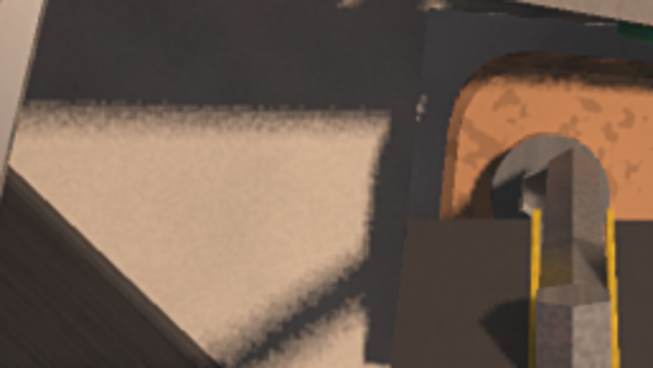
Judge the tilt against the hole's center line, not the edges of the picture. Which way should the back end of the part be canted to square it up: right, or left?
It should be canted right.

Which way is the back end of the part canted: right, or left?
It's canted left.

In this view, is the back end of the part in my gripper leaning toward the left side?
Yes

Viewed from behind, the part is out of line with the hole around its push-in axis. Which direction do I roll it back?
Clockwise

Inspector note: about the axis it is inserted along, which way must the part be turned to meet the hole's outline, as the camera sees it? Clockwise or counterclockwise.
clockwise

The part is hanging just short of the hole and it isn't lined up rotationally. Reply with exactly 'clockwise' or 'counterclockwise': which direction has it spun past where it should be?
counterclockwise

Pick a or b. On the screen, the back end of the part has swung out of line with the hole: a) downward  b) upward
a

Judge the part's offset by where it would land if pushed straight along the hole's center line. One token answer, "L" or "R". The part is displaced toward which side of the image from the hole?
R

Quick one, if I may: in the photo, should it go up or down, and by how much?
Down, 3.5 mm
